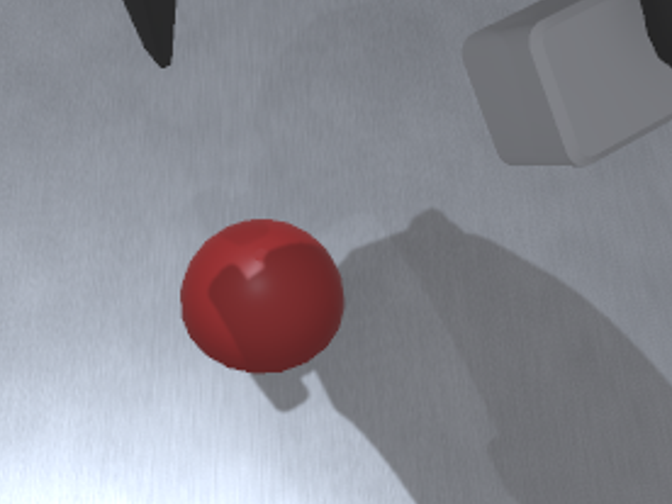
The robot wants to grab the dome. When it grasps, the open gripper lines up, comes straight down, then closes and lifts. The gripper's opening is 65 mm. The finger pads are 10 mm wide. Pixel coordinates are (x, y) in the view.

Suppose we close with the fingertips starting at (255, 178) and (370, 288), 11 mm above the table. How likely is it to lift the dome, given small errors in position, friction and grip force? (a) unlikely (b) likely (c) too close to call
a
